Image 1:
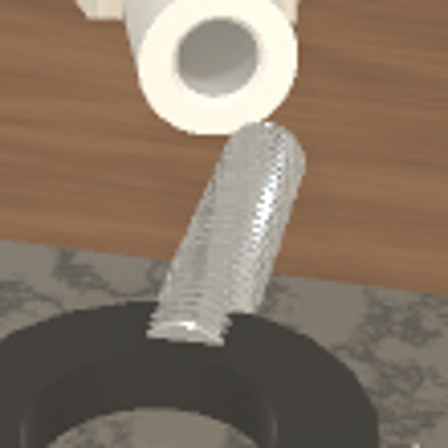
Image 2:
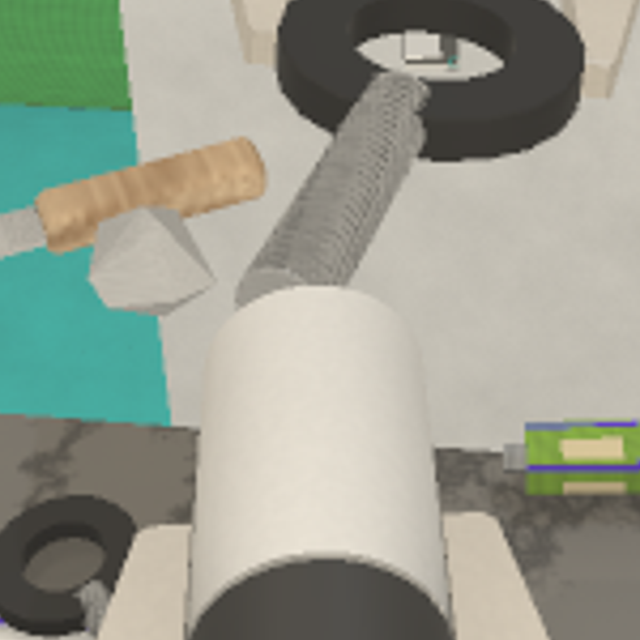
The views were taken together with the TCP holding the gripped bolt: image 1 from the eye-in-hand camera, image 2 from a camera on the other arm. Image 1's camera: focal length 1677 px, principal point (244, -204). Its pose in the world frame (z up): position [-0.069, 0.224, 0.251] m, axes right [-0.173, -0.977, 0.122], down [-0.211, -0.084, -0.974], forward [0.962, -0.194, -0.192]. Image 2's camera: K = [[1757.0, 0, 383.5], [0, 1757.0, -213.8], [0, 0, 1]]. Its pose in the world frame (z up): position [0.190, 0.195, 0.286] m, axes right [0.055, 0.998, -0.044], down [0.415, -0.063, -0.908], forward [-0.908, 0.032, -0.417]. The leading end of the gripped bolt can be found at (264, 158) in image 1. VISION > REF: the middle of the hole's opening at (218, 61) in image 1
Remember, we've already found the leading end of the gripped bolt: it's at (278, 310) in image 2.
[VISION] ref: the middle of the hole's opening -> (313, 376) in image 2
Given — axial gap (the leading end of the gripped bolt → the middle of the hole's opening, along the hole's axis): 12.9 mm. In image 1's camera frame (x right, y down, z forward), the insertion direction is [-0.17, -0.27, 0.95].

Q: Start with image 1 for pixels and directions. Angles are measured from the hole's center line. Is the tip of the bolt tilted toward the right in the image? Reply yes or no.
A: yes
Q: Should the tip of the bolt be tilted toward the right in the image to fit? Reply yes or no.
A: no
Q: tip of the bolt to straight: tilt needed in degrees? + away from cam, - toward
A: -7°
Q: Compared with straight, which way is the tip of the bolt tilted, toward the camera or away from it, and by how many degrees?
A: Away from the camera, 7°
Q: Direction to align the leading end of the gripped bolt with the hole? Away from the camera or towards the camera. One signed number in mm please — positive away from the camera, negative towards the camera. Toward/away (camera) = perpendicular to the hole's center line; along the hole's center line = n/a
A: -4.8
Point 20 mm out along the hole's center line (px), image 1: (252, 154)
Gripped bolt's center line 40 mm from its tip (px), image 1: (166, 412)
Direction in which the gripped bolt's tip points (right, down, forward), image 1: [0.19, -0.26, 0.95]
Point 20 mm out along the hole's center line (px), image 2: (310, 216)
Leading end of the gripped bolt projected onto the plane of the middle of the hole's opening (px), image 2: (277, 421)
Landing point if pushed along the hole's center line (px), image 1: (242, 98)
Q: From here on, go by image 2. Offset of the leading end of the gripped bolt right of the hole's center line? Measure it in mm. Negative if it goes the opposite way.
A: -2.7
